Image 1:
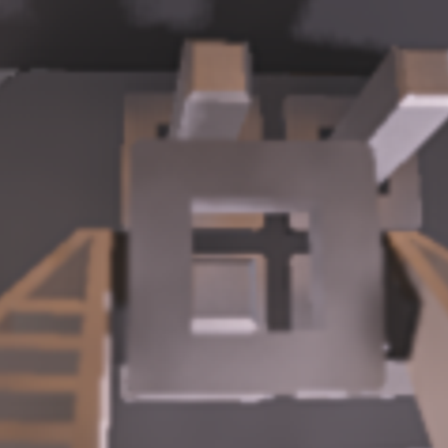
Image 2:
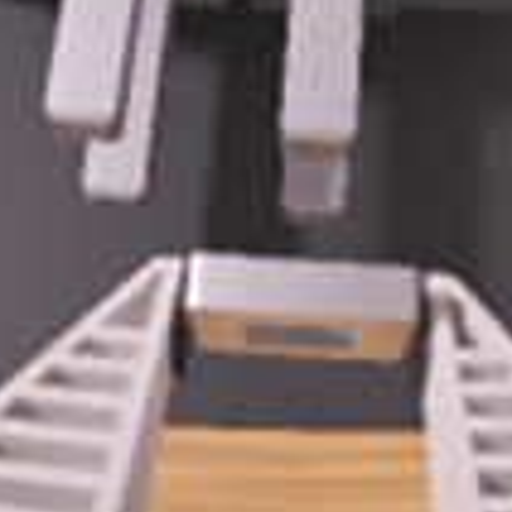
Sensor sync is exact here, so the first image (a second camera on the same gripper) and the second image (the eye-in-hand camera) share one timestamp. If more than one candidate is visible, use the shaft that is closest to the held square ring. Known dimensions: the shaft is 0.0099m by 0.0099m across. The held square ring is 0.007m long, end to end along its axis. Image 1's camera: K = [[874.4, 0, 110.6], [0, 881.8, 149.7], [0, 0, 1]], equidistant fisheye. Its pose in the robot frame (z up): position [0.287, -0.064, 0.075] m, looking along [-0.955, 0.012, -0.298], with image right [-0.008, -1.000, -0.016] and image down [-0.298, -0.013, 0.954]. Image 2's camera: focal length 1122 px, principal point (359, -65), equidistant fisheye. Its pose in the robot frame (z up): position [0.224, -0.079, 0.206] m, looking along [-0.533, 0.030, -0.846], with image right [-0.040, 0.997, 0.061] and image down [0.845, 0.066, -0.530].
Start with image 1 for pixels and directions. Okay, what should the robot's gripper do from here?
It's lined up and straight, so slide it straight on.
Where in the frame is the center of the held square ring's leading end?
(249, 274)
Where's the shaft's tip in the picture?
(222, 291)
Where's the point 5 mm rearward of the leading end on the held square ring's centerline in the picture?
(255, 266)
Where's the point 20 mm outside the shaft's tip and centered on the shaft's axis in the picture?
(242, 266)
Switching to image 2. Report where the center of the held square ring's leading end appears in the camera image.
(303, 288)
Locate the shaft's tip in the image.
(317, 149)
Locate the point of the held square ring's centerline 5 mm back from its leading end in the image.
(301, 323)
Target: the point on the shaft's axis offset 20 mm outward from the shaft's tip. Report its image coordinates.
(308, 285)
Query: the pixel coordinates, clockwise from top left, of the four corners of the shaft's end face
(290, 138), (345, 141), (342, 160), (290, 157)
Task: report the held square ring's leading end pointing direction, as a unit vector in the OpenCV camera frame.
[0.04, -0.85, 0.53]
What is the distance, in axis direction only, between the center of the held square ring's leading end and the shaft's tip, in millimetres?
20.7 mm
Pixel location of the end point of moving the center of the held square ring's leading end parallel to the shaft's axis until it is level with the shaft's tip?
(312, 146)
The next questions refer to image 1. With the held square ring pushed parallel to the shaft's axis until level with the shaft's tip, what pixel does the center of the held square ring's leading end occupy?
(227, 298)
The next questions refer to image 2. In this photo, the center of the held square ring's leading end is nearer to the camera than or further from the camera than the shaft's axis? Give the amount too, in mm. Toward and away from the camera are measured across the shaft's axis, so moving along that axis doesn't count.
nearer, 1.0 mm
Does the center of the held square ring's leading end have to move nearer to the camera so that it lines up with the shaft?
no
